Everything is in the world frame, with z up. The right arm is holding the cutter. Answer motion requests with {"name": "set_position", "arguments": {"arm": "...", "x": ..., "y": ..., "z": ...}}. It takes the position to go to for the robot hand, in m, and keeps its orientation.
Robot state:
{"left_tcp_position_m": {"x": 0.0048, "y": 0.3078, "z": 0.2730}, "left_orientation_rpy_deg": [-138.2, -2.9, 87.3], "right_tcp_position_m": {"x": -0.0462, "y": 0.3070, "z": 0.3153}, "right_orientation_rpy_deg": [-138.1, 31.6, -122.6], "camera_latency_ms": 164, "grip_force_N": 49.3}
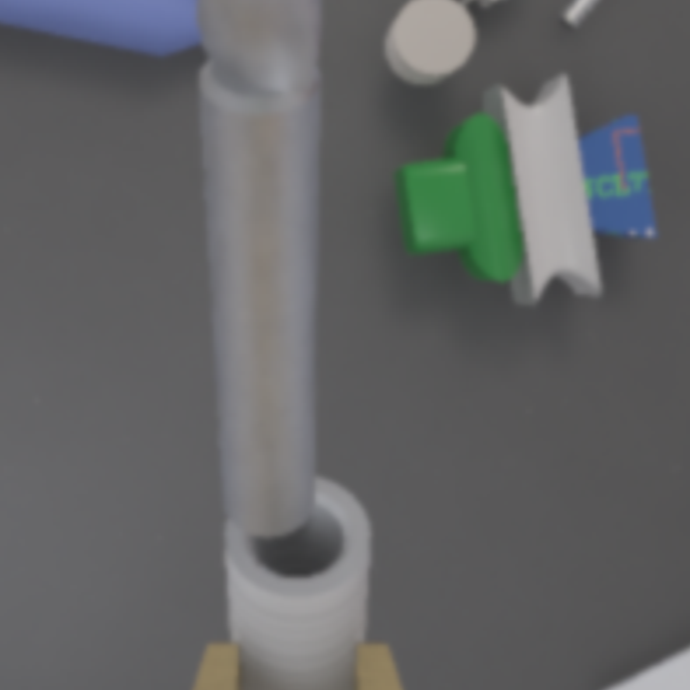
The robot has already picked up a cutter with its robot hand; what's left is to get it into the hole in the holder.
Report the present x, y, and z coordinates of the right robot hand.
{"x": -0.0462, "y": 0.3070, "z": 0.3153}
